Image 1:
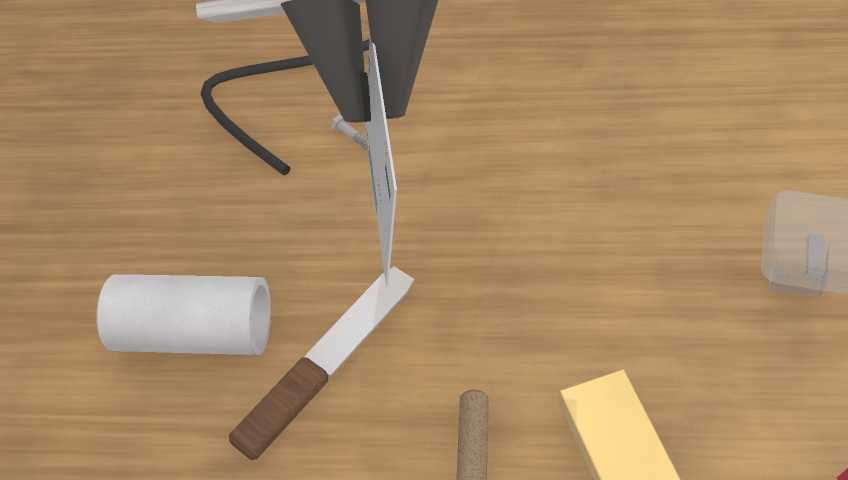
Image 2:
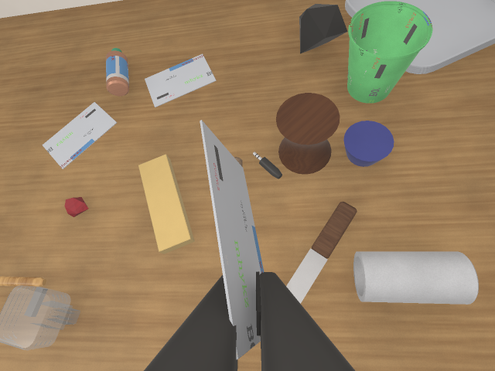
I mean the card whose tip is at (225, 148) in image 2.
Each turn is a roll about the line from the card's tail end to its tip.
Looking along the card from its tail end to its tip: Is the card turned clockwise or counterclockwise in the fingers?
Counterclockwise
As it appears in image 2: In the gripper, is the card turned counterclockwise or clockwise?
Counterclockwise
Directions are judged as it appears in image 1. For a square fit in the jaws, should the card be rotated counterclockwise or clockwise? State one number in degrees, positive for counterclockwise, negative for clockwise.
17.2
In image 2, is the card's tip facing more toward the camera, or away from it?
Away
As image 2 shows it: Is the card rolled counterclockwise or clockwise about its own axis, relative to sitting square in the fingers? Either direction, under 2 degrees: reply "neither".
Counterclockwise
